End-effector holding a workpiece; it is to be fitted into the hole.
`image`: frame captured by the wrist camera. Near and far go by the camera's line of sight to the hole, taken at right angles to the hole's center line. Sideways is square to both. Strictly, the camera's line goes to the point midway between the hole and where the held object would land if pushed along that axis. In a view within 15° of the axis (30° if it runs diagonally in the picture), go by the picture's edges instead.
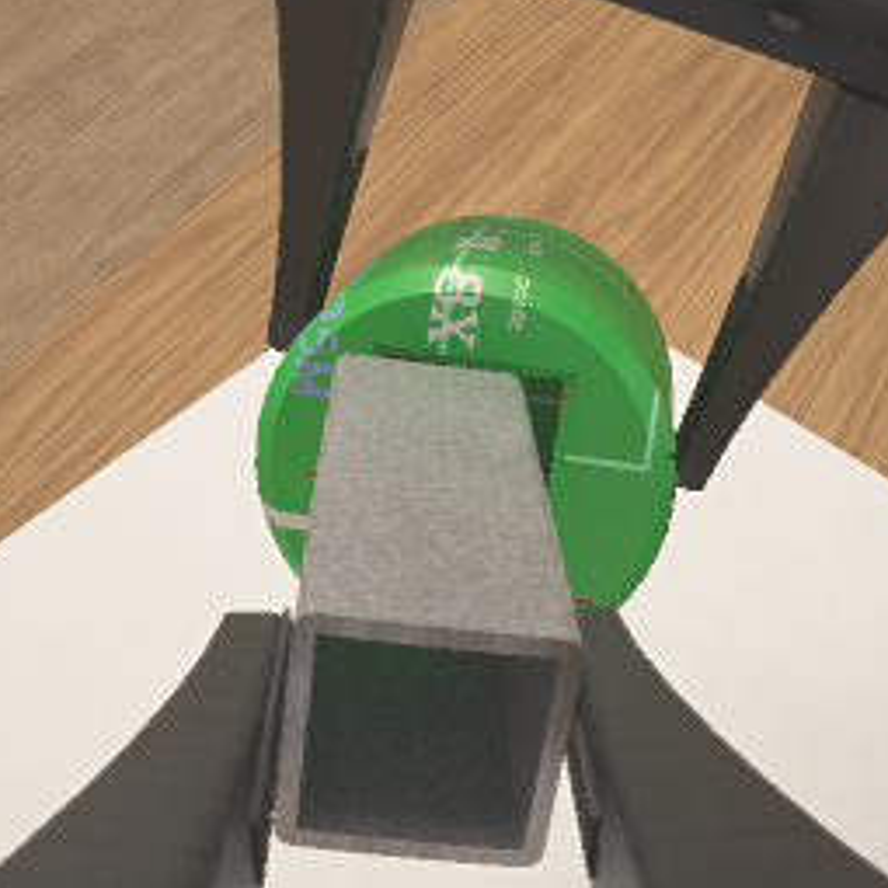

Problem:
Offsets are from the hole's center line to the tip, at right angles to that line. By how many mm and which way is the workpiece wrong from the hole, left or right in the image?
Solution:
4.7 mm left

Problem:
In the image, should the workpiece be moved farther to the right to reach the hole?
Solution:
Yes

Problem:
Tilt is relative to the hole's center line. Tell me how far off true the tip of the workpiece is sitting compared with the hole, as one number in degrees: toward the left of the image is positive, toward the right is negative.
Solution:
9.9°

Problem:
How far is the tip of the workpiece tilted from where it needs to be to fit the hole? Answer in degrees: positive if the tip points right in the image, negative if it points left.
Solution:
-9.9°

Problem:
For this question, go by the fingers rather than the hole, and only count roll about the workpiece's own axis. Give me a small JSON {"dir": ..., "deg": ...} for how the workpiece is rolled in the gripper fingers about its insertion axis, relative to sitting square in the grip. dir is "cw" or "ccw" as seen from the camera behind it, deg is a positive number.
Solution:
{"dir": "cw", "deg": 8.1}

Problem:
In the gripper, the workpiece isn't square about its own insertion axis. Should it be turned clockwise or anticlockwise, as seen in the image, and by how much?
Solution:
anticlockwise, 8.1°

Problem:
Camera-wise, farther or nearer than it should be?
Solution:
Nearer
